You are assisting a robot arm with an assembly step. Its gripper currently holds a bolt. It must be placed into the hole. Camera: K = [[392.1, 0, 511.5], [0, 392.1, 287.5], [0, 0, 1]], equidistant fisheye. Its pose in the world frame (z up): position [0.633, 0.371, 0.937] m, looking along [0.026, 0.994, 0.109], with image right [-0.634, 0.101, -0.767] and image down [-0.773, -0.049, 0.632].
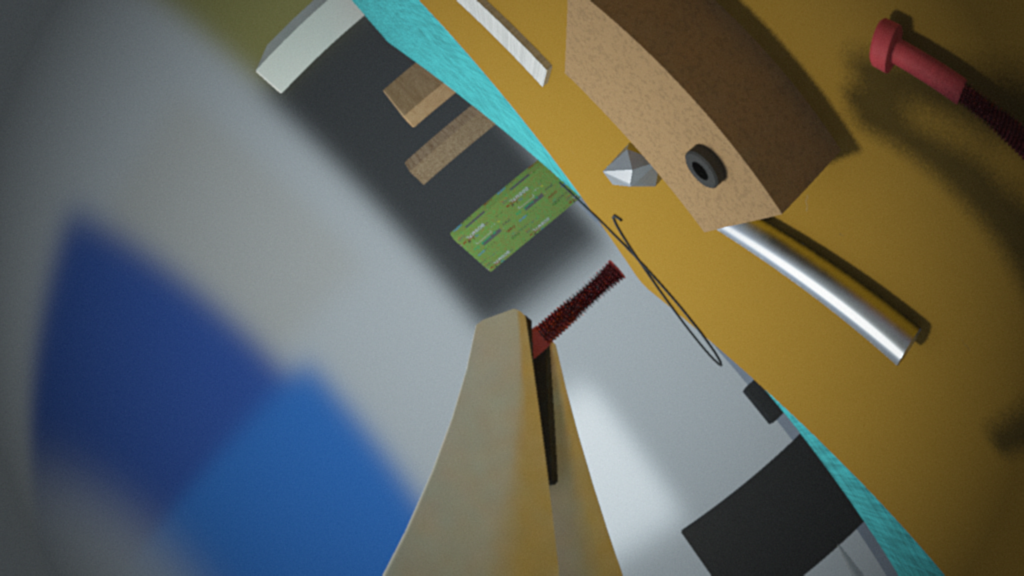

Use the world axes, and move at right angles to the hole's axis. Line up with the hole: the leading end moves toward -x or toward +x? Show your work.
Move toward the bottom of the picture ≈ -3.6 mm, along [-1.00, -0.08, 0.00]
Move away from the viewer ≈ 9.4 mm, along [-0.08, 1.00, 0.00]
x: -3.6 × -1.0 + 9.4 × -0.08 = 2.8 mm
=> +x

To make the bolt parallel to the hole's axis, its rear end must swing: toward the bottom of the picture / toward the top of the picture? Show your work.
Leading end at (617, 268)
10 mm back along its center line: (570, 311)
If it were straight, that would be at (568, 309)
The difference has a component of 2.8 px toward the bottom of the picture
At about 6.34 px/mm, that's 2.8 / 6.34 = 0.4 mm
Its rear end leans asin(0.4 / 10) = 2° that way, so its leading end points toward the top of the picture
=> up

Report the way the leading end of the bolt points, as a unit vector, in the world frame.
[0.05, -0.03, -1.00]

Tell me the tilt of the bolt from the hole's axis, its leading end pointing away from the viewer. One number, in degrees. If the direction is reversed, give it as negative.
-2

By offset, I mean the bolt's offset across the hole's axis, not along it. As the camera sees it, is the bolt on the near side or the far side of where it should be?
the near side

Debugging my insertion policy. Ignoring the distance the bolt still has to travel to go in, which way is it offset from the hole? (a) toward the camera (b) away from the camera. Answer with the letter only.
a

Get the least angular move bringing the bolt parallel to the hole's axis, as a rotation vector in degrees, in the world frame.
[2, 3, 0]

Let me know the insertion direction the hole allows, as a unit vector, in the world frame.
[0.00, 0.00, -1.00]
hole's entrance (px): (700, 171)
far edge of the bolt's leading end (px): (616, 269)
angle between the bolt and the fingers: 65 deg
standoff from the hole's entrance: 26.2 mm
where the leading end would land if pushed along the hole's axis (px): (729, 171)
